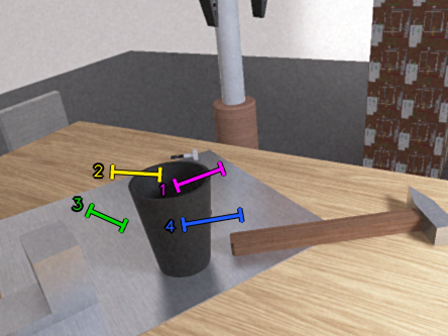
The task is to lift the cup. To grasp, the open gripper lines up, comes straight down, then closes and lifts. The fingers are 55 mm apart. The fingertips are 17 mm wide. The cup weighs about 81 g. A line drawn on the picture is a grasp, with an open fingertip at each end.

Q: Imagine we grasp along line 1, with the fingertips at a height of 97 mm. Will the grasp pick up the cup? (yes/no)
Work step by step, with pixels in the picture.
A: Open fingertips: (176, 185) and (221, 168)
Way in: clear.
The fingers overlap it by 8 mm from their tips.
Width at the pads: 5 mm
Once gripped, the pads press on it head-on.
Weight: about 81 g
Center of mass: (178, 223), 39 mm horizontally from the middle of where it's gripped
The pads can hold that.
Answer: yes
